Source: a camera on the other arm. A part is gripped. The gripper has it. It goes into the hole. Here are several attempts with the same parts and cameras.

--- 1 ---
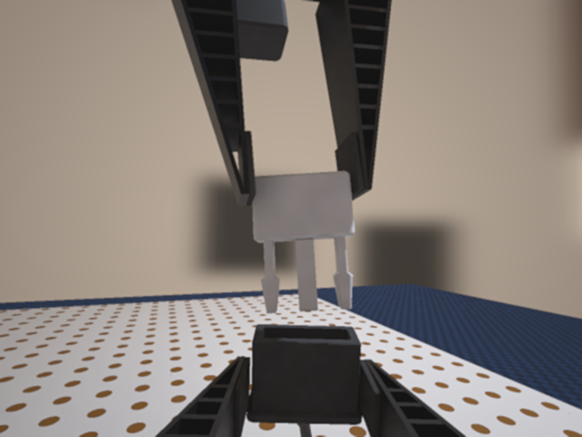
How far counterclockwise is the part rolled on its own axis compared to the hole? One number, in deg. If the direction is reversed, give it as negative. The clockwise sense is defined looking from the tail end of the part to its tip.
-1.6
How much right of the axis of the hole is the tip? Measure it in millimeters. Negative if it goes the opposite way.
0.7
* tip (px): [308, 309]
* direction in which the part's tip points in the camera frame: [0.05, 0.99, -0.16]
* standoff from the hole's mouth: 11.9 mm

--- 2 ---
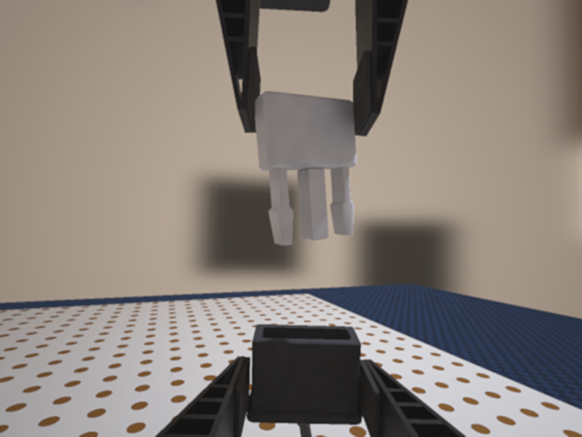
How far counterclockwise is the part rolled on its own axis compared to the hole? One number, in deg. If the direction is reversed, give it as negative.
28.5
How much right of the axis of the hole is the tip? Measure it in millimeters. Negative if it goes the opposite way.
2.2
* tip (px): [315, 238]
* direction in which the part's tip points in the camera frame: [0.07, 0.99, 0.08]
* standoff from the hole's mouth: 36.4 mm
